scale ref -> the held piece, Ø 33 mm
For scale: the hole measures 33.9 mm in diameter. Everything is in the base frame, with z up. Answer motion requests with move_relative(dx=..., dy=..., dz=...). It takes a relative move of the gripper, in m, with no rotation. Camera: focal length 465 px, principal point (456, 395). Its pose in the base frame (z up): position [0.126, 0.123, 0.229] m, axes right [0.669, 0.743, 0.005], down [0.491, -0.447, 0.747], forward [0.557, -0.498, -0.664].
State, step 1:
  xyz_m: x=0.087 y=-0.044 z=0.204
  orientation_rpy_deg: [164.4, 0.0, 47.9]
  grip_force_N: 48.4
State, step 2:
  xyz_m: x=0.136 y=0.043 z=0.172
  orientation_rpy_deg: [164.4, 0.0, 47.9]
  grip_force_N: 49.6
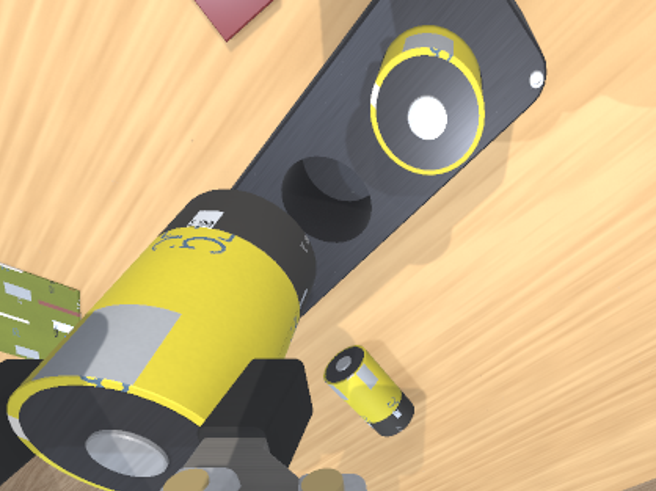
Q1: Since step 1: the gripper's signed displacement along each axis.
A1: x=0.049 y=0.087 z=-0.032

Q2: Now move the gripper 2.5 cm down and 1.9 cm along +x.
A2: move_relative(dx=0.019, dy=0.000, dz=-0.025)

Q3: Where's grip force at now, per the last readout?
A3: 49.6 N
